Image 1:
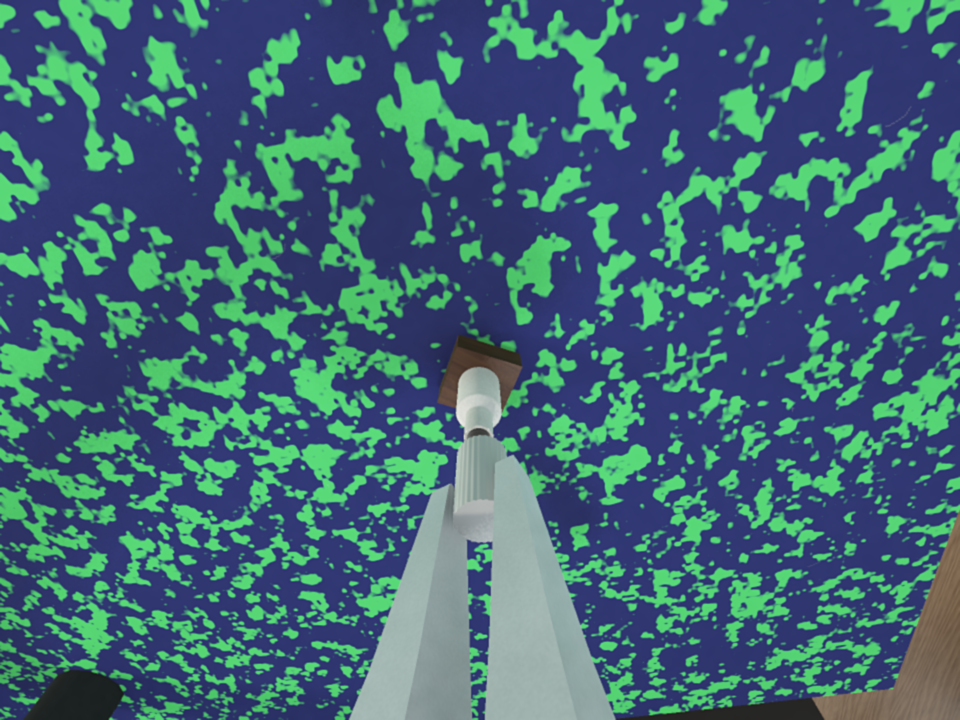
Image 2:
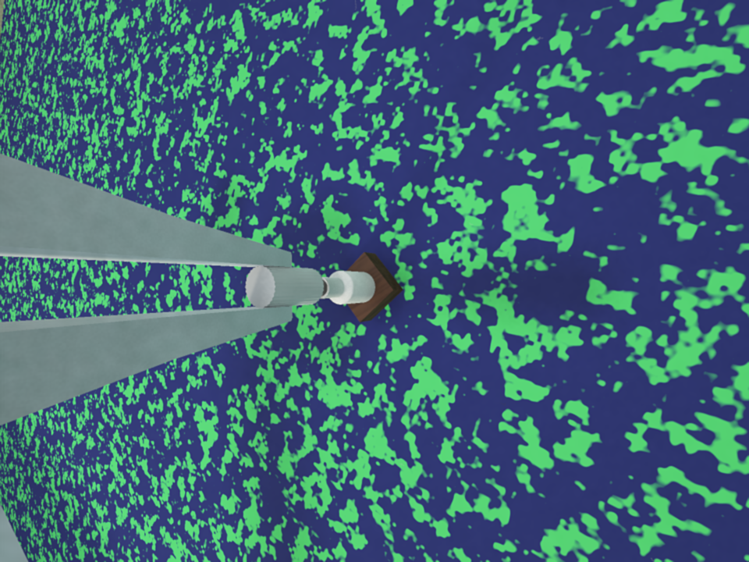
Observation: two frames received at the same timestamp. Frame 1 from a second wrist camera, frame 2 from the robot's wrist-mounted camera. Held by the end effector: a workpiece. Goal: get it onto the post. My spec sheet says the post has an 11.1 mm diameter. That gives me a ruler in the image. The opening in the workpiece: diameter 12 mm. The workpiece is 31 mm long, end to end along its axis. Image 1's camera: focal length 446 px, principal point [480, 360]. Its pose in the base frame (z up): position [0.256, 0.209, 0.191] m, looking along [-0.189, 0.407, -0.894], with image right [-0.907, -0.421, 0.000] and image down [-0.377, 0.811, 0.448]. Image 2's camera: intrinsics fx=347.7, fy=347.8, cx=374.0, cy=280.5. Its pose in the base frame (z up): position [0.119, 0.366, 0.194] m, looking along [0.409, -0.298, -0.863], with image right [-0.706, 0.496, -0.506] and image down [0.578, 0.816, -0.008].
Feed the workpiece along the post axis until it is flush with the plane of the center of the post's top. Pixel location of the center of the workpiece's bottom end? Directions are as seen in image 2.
[322, 286]

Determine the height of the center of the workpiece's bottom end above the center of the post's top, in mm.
10

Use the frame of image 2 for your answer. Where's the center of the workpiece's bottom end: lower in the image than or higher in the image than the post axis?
Higher

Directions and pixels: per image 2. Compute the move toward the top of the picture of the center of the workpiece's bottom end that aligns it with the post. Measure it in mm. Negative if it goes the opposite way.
-1

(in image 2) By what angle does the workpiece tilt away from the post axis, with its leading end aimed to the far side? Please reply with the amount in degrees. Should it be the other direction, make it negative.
0

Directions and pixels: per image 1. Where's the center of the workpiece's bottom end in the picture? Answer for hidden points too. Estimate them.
[481, 455]

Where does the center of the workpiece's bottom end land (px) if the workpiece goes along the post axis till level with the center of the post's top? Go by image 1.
[481, 439]

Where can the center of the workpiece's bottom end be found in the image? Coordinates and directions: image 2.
[309, 286]

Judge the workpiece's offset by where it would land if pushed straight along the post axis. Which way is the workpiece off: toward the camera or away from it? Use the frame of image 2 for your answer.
Toward the camera, 1 mm.

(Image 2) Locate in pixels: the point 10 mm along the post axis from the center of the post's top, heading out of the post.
[307, 288]

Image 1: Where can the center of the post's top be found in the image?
[478, 437]

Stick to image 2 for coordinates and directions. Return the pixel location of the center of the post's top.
[320, 287]

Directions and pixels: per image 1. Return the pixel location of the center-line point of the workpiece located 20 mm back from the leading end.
[482, 495]

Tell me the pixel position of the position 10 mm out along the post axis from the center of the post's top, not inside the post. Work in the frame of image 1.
[478, 454]
